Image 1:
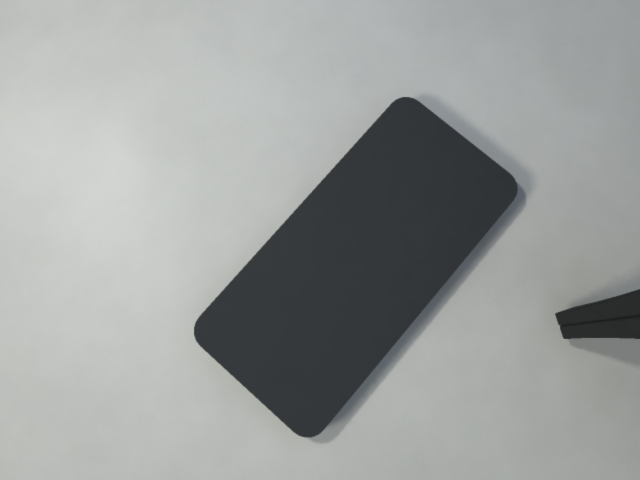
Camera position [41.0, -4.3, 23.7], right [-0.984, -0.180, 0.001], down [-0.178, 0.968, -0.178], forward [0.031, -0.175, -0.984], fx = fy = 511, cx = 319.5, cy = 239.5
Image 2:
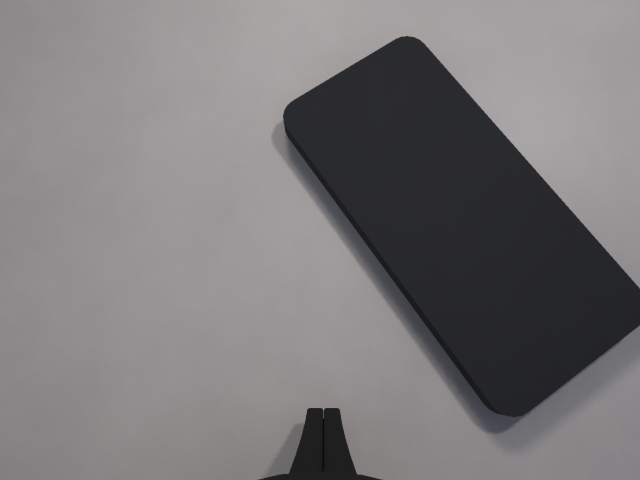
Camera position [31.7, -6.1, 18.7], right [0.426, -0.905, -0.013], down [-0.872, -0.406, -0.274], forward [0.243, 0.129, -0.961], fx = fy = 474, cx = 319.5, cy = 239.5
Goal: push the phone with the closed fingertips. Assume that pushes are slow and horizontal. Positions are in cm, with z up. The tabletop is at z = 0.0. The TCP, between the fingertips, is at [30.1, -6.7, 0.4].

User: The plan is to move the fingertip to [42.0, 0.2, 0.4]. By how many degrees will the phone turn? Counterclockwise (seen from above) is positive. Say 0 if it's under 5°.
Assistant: -9

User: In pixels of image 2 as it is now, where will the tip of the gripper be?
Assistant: [295, 93]

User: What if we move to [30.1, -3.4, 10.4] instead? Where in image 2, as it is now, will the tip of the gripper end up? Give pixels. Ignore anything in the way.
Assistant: [138, 394]
